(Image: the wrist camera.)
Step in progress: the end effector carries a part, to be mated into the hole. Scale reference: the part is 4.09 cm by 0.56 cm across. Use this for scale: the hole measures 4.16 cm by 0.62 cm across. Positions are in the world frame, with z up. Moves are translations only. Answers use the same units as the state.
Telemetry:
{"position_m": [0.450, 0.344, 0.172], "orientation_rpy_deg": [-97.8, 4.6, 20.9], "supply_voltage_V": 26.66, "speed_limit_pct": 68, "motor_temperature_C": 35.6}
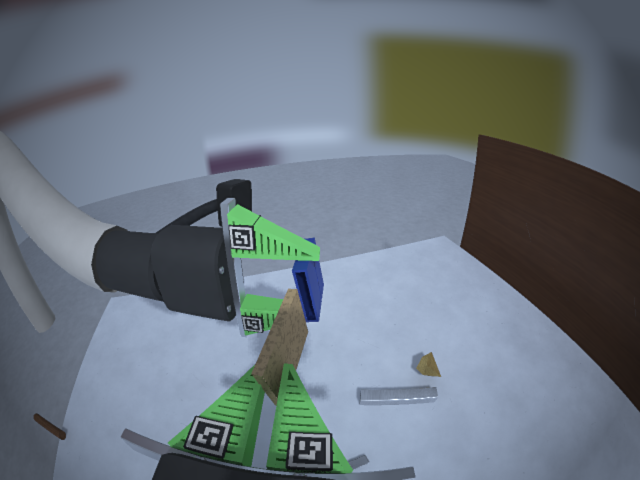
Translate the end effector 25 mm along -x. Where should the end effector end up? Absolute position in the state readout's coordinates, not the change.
[0.425, 0.344, 0.172]

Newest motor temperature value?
35.6 C
